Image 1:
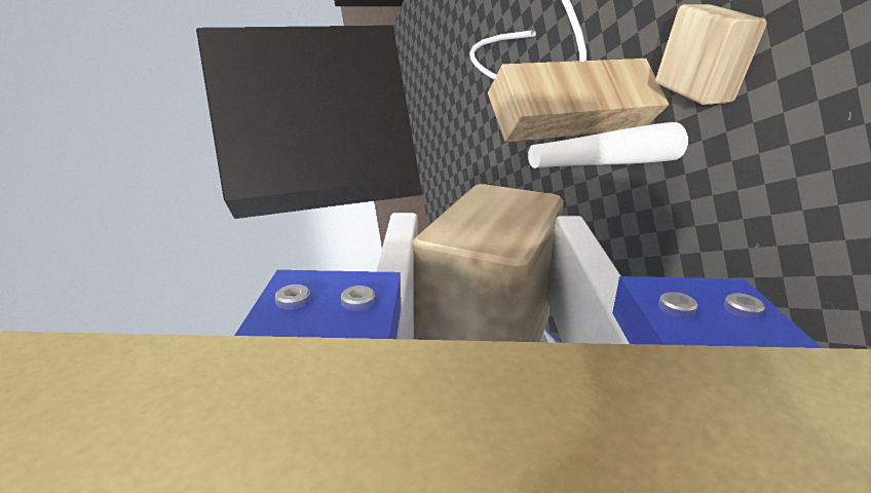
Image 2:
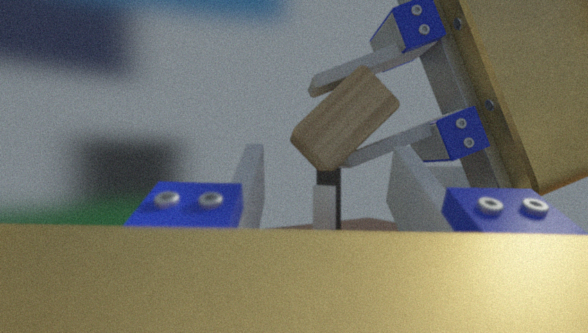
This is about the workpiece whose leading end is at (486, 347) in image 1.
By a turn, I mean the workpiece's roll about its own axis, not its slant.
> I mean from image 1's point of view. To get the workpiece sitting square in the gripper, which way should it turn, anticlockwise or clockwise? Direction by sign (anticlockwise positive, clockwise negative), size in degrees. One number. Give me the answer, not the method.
22

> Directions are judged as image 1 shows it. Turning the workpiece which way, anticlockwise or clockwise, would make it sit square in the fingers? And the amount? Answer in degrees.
22° anticlockwise

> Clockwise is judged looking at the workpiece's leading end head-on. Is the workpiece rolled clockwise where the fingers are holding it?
no

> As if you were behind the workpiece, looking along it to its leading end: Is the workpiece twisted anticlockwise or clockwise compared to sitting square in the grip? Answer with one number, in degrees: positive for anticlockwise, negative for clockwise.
-22
